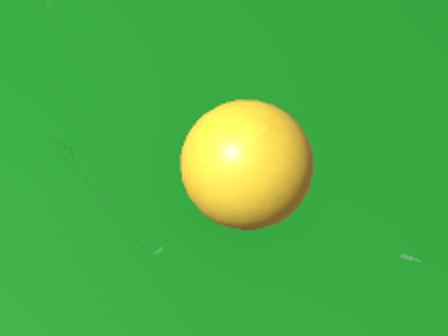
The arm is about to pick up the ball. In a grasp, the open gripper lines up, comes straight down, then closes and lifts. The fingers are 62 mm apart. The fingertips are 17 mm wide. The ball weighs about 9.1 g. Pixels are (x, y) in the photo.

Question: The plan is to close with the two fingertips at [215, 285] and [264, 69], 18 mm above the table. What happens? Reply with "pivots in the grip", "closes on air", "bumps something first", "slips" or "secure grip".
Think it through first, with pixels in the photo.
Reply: Way in: clear.
The fingers overlap it by 13 mm from their tips.
Width at the pads: 29 mm
Once gripped, the pads press on it about 10° from head-on.
Weight: about 9.1 g
Center of mass: [245, 164], 1 mm horizontally from the middle of where it's gripped
The pads can hold that.
Answer: secure grip
